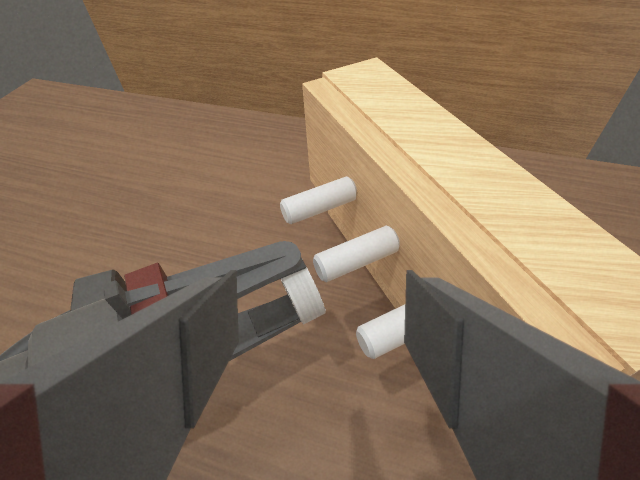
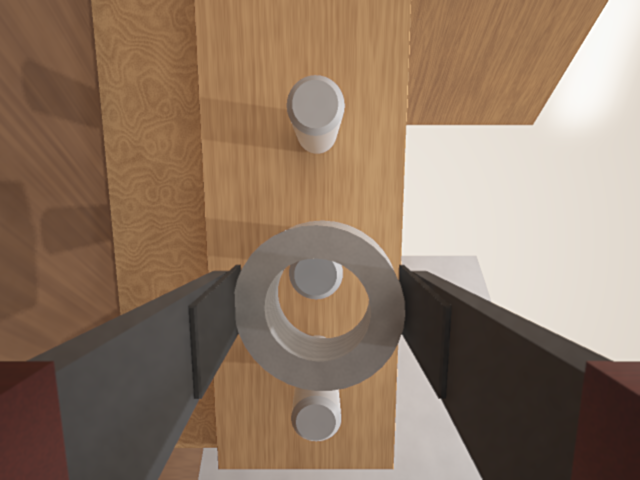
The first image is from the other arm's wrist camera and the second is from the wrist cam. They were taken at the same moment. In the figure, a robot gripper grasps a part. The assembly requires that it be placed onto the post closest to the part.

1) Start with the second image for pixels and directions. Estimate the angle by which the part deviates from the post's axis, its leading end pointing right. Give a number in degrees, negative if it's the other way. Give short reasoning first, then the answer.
Leading end at (322, 294)
10 mm back along its center line: (318, 305)
If it were straight, that would be at (323, 305)
The difference has a component of 4.2 px left
At about 3.49 px/mm, that's 4.2 / 3.49 = 1.2 mm
Its back end leans asin(1.2 / 10) = 7° that way, so its leading end points right
Answer: 7
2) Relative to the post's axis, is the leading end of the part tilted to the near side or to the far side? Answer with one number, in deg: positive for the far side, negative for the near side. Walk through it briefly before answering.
Leading end at (322, 294)
10 mm back along its center line: (318, 305)
If it were straight, that would be at (323, 305)
The difference has a component of 0.2 px to the near side
At about 3.35 px/mm, that's 0.2 / 3.35 = 0.1 mm
Its back end leans asin(0.1 / 10) = 1° that way, so its leading end points to the far side
Answer: 1
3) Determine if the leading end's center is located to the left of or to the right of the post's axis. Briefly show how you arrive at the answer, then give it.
Leading end at (322, 294), post at (315, 274)
Gap along the axis ≈ 8.5 mm
Pushed straight on, it lands at (322, 286)
Its miss has a component of 6.9 px right
Scale that way ≈ 2.93 px/mm
Offset = 6.9 / 2.93 = 2.4 mm
Answer: Right
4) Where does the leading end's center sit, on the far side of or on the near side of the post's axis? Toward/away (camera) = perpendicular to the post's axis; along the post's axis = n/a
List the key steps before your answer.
The second image: leading end at (322, 294), post at (315, 274)
The first image: leading end at (308, 277), post at (317, 269)
Let g be the gap along the axis, d the offset away from the second image's camera, and s the offset to the right in the second image
s ≈ 2.4 mm
In the second image it looks 6.0 mm out along the axis: 0.25 g + 0.97 d - 0.04 s = 6.0
In the first image it looks 7.3 mm out along the axis: 0.98 g - 0.12 d - 0.18 s = 7.3
Solving: g = 8.4 mm, d = 4.1 mm
Answer: Far side
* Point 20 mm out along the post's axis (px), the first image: (288, 282)
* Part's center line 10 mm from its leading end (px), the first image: (293, 285)
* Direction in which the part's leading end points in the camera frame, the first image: [0.89, -0.43, 0.15]
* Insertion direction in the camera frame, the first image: [0.90, -0.36, 0.25]
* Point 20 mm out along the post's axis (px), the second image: (314, 292)
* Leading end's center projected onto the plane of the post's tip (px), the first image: (320, 272)
